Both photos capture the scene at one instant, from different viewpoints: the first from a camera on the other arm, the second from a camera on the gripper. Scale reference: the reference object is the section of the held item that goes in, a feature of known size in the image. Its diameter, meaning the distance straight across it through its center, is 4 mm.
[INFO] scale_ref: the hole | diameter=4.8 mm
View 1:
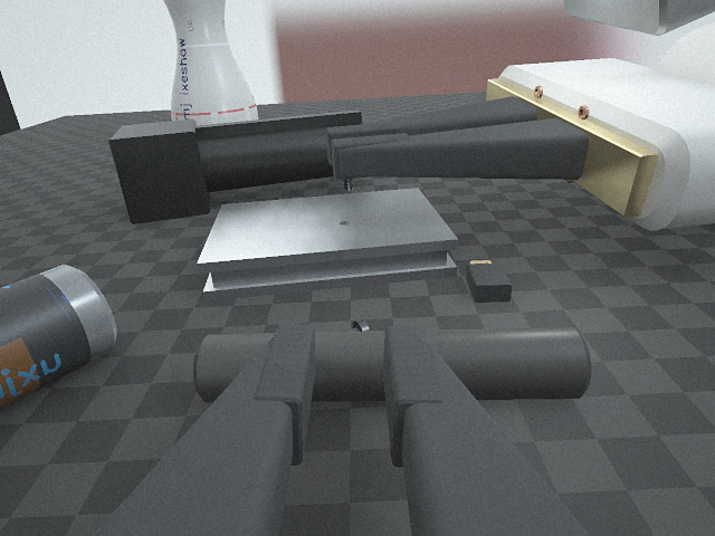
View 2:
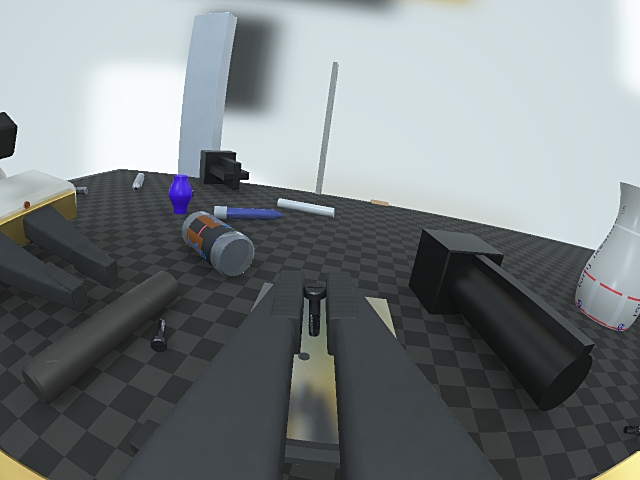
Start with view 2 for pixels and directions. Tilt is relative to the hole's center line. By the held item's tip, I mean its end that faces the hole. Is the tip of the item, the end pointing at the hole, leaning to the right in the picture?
Yes

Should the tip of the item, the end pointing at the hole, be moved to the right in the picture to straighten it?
No

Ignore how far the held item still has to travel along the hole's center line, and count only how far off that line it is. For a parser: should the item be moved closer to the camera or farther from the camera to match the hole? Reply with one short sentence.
It should be moved farther from the camera.

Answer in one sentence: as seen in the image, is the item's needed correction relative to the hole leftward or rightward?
Its needed correction is leftward.

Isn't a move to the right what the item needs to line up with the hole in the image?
No
